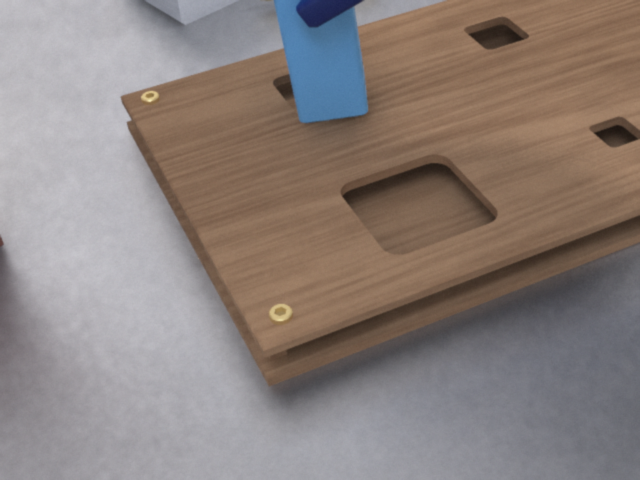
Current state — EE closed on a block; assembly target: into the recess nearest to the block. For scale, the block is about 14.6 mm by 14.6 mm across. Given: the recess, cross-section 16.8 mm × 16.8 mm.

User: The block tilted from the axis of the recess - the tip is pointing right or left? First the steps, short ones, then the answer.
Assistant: Tip at (333, 101)
10 mm back along its center line: (326, 62)
If it were straight, that would be at (330, 60)
The difference has a component of 4.2 px left
At about 4.84 px/mm, that's 4.2 / 4.84 = 0.9 mm
Its back end leans asin(0.9 / 10) = 5° that way, so its tip points right
Answer: Right

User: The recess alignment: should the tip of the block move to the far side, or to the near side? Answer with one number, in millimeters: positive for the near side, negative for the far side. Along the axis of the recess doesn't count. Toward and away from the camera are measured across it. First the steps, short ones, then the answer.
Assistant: Tip at (333, 101), recess at (319, 87)
Gap along the axis ≈ 1.0 mm
Pushed straight in, it lands at (333, 105)
Its miss has a component of 19.1 px to the near side
Scale that way ≈ 2.56 px/mm
Offset = 19.1 / 2.56 = 7.5 mm
Answer: -7.5

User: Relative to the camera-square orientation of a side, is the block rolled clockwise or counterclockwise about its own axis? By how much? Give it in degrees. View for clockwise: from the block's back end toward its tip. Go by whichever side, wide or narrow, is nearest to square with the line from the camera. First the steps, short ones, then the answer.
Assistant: Across its tip, its midline runs from (304, 105) to (362, 97)
Square to the camera, that would run from (304, 106) to (362, 95)
So it's rolled about 4° clockwise
Answer: Clockwise, 4 degrees

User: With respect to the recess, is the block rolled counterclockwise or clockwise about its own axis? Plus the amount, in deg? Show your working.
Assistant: Across its tip, its midline runs from (304, 105) to (362, 97)
Matched to the recess, that would run from (306, 112) to (359, 90)
So it's rolled about 23° clockwise
Answer: Clockwise, 23 degrees

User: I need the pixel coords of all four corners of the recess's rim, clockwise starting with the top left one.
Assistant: (269, 79), (337, 59), (370, 94), (299, 117)

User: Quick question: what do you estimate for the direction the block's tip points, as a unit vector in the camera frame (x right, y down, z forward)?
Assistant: [0.15, 0.70, 0.70]

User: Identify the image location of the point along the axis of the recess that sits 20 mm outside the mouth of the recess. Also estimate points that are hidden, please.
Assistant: (312, 5)
